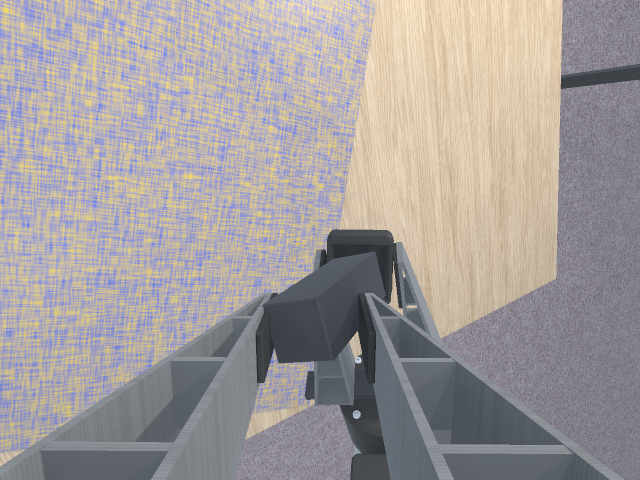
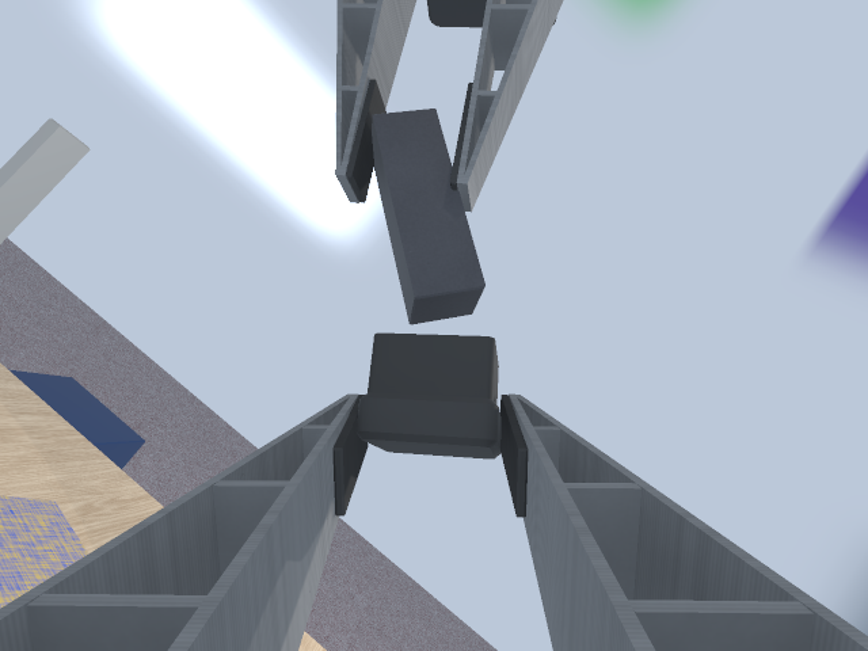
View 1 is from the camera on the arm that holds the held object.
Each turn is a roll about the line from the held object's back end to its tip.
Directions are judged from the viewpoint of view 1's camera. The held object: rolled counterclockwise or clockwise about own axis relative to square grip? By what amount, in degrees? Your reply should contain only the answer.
Counterclockwise, 15.3°

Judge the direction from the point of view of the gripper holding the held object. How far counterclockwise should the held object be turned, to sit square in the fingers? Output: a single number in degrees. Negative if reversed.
-15.3

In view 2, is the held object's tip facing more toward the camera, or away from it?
Toward

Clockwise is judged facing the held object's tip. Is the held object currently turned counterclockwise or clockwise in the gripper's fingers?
Clockwise

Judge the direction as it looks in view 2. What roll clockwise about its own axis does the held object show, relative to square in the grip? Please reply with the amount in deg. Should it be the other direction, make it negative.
15.3

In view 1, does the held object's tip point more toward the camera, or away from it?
Away
